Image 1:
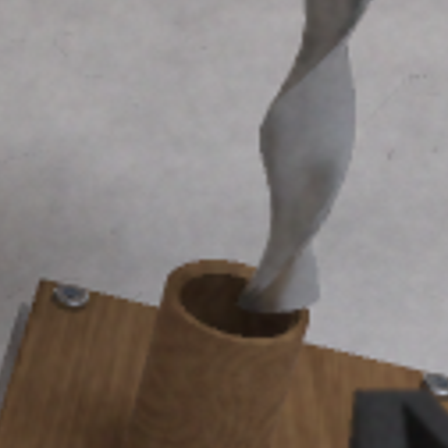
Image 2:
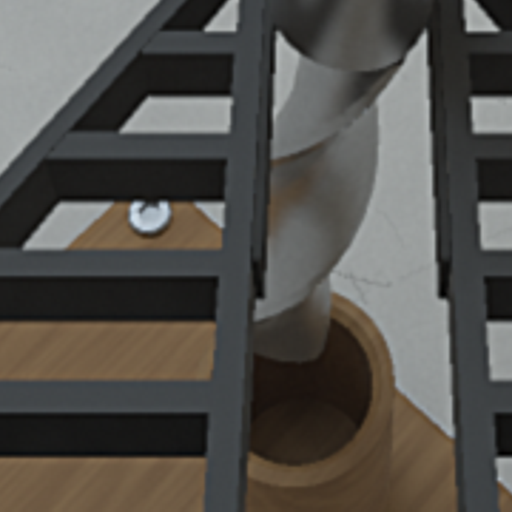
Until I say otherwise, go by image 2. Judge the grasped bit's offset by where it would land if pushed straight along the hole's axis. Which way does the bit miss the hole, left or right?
left
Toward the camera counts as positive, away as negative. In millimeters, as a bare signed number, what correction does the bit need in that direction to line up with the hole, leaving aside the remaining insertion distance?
4.6
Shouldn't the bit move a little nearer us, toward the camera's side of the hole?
Yes
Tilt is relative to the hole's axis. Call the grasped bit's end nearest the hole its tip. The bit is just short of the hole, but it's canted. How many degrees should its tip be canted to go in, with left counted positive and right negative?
-8°
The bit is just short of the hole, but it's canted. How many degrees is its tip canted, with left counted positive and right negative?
+8°
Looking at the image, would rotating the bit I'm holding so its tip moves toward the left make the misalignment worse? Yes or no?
Yes
